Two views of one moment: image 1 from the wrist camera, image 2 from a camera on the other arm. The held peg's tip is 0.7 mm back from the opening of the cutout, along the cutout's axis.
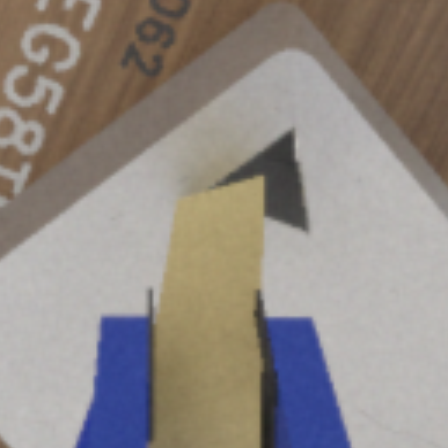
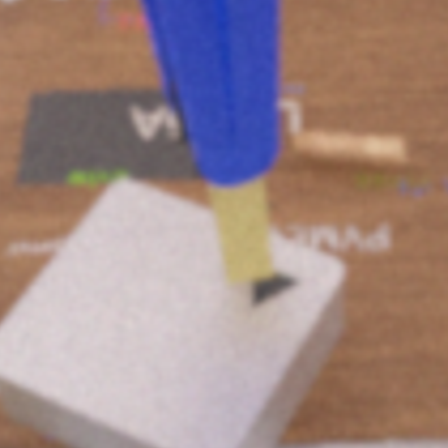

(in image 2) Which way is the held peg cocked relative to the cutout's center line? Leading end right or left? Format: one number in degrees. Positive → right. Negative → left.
+1
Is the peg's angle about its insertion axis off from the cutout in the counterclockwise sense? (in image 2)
No.
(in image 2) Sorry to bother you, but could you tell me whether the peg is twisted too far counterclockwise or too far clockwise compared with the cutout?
Clockwise
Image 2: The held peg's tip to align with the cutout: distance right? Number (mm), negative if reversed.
+4.8
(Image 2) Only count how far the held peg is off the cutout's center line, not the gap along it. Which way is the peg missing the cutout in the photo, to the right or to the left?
It's missing it to the left.
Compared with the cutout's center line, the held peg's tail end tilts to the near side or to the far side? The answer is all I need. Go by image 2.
Far side
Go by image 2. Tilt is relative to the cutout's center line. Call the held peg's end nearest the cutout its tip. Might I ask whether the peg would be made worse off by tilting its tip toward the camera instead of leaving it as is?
Yes
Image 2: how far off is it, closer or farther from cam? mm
farther, 4.4 mm
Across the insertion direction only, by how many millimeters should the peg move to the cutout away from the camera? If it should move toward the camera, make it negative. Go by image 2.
-4.4 mm
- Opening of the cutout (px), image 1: (268, 186)
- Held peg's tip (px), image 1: (228, 210)
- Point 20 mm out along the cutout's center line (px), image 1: (276, 247)
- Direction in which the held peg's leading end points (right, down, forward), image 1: [0.11, -0.24, 0.97]
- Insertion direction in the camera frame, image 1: [0.06, -0.24, 0.97]
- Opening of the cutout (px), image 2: (268, 282)
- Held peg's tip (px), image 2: (248, 270)
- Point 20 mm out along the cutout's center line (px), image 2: (262, 234)
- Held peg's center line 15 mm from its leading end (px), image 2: (242, 232)
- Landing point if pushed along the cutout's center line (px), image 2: (248, 272)
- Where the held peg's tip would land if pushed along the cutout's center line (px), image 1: (228, 208)
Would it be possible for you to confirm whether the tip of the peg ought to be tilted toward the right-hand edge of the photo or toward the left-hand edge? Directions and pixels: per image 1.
It ought to be tilted toward the left-hand edge.
